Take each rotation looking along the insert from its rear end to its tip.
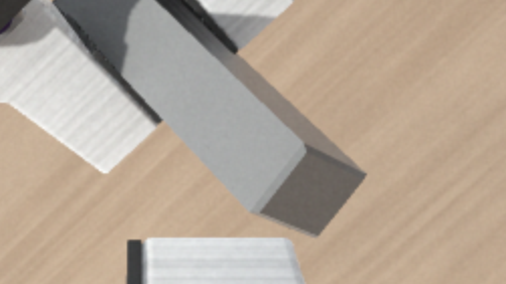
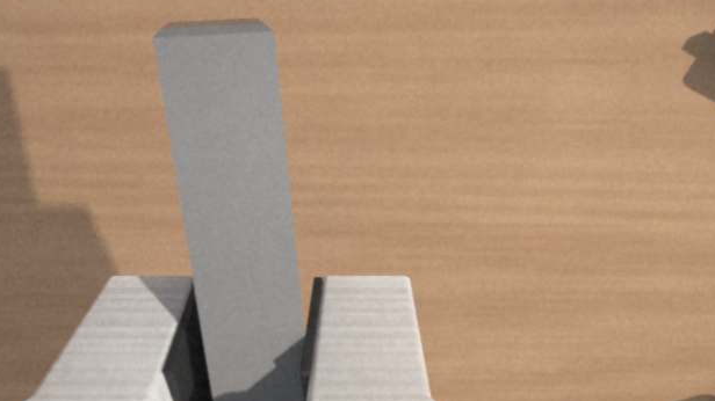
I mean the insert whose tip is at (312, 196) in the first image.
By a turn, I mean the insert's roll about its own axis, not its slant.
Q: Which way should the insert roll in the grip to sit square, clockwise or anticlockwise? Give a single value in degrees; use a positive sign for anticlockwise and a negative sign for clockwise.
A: +14.2
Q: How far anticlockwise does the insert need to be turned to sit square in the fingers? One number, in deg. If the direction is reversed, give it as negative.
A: +14.2
